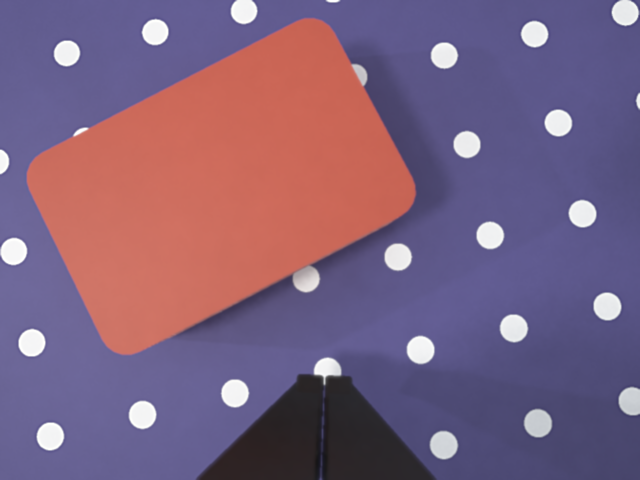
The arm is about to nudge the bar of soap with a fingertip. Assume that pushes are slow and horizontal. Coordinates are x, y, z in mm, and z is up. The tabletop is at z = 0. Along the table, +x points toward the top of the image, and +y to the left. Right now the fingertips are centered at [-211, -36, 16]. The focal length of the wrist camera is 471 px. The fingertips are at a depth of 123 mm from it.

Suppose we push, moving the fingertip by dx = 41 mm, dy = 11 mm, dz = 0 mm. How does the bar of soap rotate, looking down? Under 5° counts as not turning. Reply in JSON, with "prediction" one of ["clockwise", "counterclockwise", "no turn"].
{"prediction": "counterclockwise"}

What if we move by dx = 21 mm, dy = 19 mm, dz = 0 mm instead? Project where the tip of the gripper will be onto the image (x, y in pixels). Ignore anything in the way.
[251, 305]
